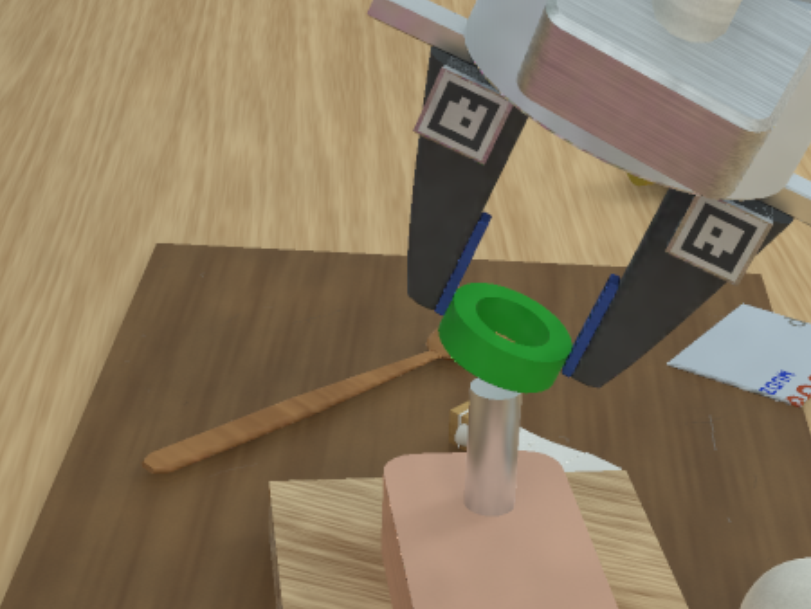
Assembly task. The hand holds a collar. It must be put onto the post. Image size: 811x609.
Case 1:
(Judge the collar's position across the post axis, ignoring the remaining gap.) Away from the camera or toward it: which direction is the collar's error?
Toward the camera.
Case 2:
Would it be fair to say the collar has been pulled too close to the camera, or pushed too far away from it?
pulled
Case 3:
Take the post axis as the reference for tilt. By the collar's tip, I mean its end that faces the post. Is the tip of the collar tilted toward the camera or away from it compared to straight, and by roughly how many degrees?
Away from the camera, 4°
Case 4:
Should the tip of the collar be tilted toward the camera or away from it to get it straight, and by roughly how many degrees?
Toward the camera, 4°
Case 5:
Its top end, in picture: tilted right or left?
right
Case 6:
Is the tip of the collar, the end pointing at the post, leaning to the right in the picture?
No
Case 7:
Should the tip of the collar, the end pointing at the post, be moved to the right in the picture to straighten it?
Yes
